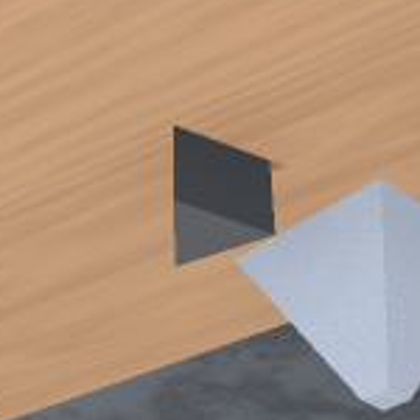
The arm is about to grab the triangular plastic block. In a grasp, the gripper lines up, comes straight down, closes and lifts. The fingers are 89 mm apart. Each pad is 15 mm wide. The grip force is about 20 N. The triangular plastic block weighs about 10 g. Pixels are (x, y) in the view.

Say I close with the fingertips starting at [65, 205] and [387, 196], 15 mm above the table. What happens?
It's held firmly, and lifts cleanly.
